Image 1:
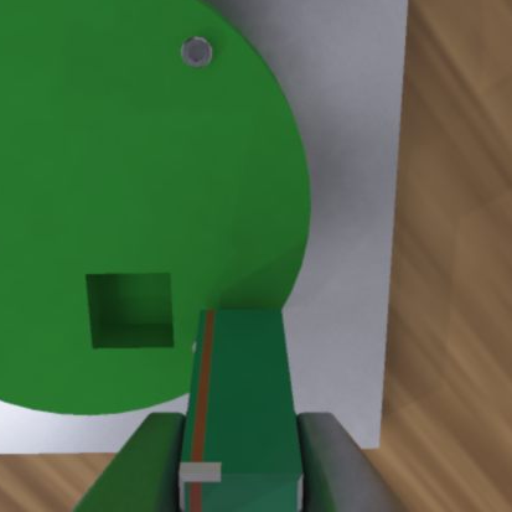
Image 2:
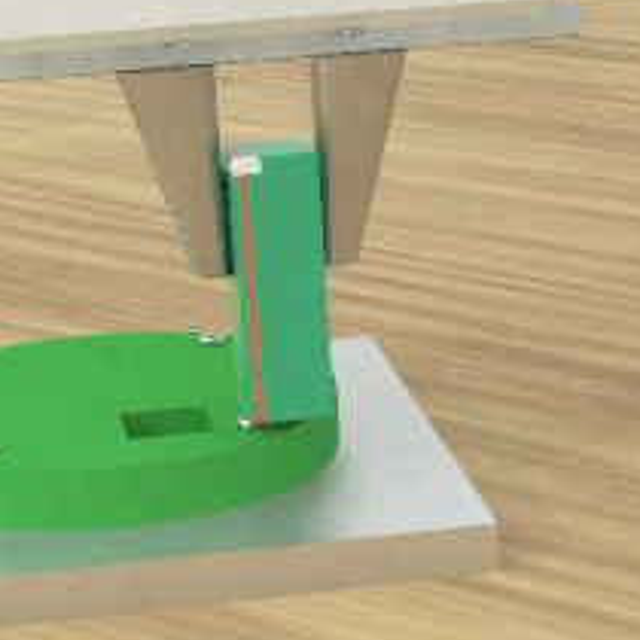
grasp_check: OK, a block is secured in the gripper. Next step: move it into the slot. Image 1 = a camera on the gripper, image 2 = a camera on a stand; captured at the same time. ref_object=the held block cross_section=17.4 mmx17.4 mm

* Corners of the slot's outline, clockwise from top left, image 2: (119, 413), (205, 405), (216, 430), (127, 439)
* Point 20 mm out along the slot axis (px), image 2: (161, 329)
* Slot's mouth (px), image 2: (167, 422)
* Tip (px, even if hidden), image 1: (240, 345)

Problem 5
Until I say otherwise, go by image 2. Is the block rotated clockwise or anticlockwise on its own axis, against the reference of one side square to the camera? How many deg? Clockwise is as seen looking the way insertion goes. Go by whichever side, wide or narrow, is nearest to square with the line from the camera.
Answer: Anticlockwise, 7°
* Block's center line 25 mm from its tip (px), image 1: (240, 410)
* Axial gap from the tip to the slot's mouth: 2.3 mm
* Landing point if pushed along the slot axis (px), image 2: (287, 421)

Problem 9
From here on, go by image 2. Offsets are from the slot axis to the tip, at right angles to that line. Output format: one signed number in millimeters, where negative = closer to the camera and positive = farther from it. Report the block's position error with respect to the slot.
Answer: -4.7

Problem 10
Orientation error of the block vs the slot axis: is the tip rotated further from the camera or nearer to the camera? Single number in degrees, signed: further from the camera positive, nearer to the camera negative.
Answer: -2

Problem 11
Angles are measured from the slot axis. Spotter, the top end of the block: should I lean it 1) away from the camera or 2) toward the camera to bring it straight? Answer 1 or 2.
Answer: 2
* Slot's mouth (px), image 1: (130, 311)
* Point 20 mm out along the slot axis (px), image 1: (115, 360)
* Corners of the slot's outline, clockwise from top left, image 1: (85, 273), (170, 272), (174, 347), (92, 348)
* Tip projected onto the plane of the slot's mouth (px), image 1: (240, 340)
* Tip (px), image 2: (286, 410)
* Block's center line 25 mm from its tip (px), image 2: (278, 292)

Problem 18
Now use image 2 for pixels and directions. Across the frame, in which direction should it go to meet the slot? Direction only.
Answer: left

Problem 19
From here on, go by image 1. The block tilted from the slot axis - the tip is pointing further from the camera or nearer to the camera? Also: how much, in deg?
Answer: Further, 2°

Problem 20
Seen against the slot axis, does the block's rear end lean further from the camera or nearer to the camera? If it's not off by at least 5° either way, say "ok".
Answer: ok

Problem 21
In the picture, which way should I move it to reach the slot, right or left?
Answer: left

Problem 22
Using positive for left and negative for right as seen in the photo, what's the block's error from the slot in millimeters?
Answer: -24.7 mm
